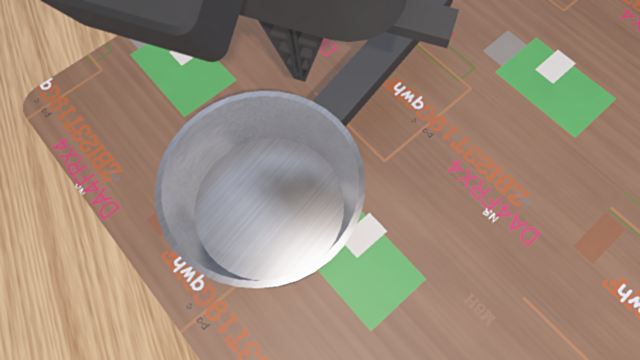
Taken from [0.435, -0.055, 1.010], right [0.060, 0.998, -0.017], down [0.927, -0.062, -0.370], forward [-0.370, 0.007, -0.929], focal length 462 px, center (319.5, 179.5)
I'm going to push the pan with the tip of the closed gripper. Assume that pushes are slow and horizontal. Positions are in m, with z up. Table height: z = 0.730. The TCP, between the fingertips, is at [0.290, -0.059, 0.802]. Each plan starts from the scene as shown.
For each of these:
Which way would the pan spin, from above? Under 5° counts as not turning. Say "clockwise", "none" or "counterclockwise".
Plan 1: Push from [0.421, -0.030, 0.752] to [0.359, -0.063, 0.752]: none
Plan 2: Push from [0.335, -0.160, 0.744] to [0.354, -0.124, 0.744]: counterclockwise
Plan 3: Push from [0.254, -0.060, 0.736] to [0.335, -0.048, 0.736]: clockwise
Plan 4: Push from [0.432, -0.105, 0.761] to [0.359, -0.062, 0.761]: counterclockwise
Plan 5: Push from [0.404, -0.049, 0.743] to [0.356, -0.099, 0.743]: clockwise
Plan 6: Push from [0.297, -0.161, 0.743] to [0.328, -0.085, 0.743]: none
